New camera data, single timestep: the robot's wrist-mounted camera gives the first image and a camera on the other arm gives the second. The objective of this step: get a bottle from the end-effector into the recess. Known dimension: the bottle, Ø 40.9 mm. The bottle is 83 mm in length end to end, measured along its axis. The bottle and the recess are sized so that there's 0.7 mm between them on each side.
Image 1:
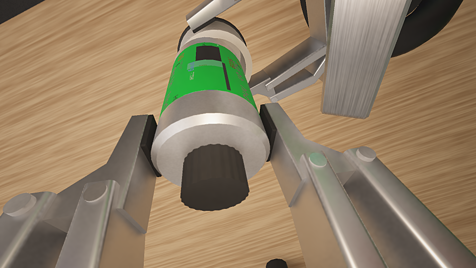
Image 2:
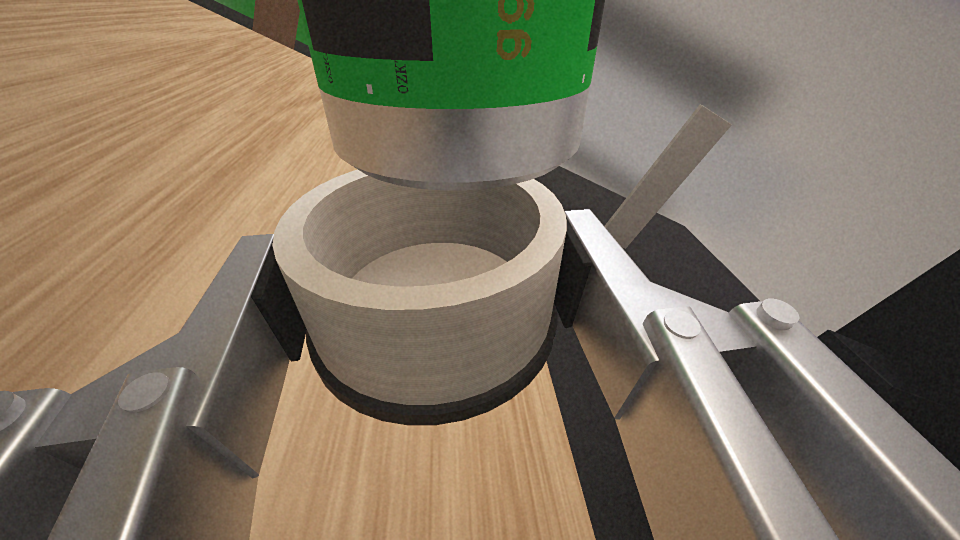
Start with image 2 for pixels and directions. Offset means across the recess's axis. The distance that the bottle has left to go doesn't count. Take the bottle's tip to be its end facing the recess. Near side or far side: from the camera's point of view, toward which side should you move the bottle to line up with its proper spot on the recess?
Near side
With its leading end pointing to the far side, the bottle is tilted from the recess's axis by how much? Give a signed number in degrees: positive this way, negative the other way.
-1
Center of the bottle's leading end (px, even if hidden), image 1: [208, 71]
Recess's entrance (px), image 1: [216, 71]
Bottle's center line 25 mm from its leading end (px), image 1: [209, 92]
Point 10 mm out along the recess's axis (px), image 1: [217, 78]
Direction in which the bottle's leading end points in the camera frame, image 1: [-0.14, -0.69, 0.71]
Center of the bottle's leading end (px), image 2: [458, 145]
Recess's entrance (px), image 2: [425, 210]
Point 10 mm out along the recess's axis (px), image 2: [419, 158]
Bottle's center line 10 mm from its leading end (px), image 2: [456, 81]
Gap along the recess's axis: 10.8 mm
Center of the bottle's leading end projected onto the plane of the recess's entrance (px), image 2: [460, 200]
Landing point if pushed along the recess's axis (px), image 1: [207, 64]
